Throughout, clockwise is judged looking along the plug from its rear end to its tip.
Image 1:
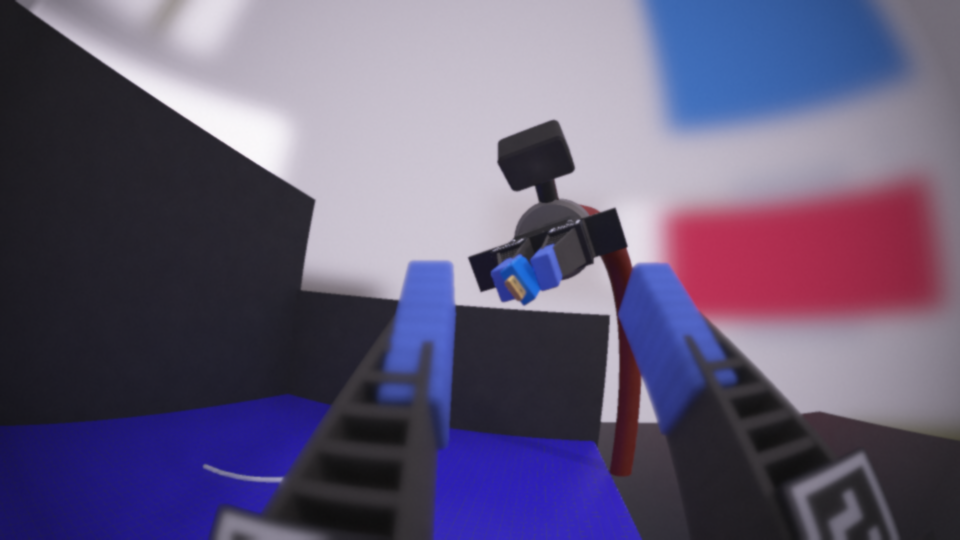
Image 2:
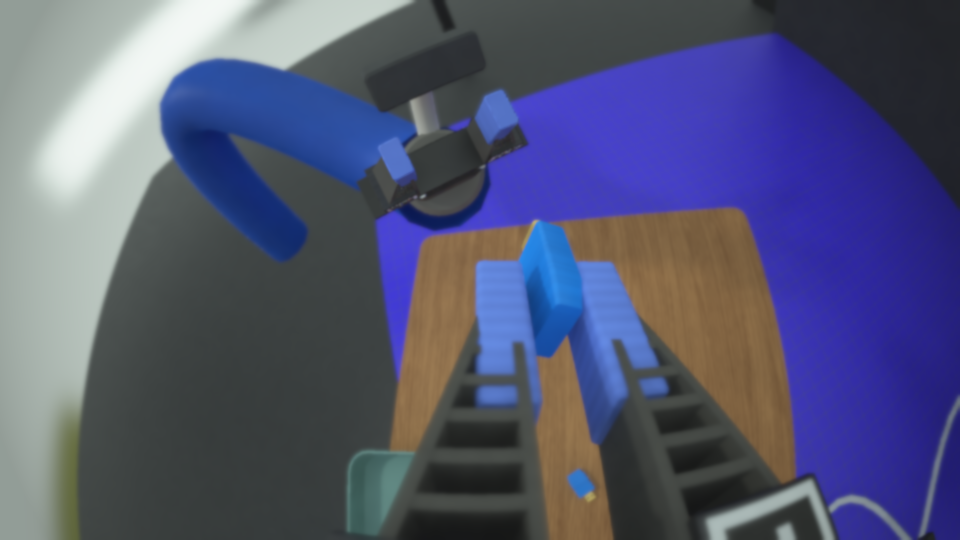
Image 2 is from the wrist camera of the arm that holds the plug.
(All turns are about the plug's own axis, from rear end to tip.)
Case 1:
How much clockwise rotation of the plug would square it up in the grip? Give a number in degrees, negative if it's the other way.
-17
